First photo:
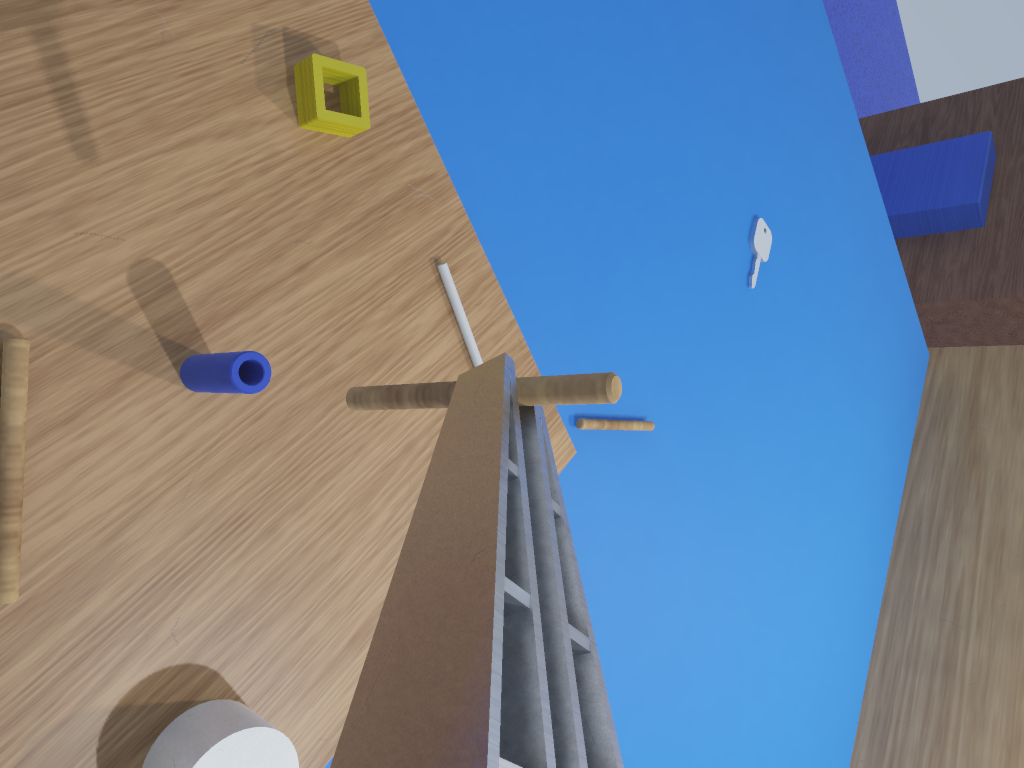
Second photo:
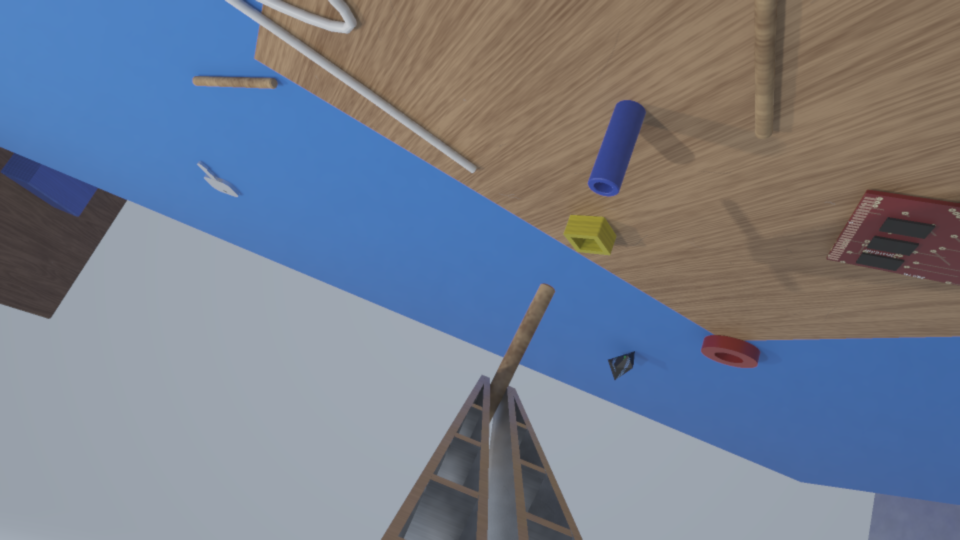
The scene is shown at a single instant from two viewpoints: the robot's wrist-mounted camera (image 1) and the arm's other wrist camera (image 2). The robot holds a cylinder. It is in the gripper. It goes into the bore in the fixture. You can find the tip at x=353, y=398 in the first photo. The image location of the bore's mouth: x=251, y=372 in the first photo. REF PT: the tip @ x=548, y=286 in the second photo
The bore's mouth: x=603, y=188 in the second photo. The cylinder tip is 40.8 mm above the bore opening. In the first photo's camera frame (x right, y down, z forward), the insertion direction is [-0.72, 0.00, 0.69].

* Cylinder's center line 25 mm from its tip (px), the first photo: x=440, y=395
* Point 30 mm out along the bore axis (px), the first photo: x=312, y=371
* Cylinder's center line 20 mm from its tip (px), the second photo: x=520, y=343
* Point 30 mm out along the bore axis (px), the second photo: x=575, y=266
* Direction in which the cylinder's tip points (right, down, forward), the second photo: [0.46, -0.87, 0.18]
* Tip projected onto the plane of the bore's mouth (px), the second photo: x=588, y=177
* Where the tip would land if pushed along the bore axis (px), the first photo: x=265, y=395

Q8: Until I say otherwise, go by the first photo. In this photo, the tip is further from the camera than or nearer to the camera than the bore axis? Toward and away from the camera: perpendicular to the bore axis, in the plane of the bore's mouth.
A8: Further

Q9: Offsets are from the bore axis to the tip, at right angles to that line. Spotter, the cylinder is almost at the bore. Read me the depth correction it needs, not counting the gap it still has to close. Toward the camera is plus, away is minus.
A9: +3.6 mm

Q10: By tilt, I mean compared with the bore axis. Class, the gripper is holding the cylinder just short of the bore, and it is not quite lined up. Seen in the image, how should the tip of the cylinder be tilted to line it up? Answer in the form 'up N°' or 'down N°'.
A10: up 3°

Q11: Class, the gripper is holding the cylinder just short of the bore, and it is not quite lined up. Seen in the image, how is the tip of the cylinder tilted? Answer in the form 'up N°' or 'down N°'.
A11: down 3°

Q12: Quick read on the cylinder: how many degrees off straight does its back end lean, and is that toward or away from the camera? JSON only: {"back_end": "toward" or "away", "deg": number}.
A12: {"back_end": "away", "deg": 9}
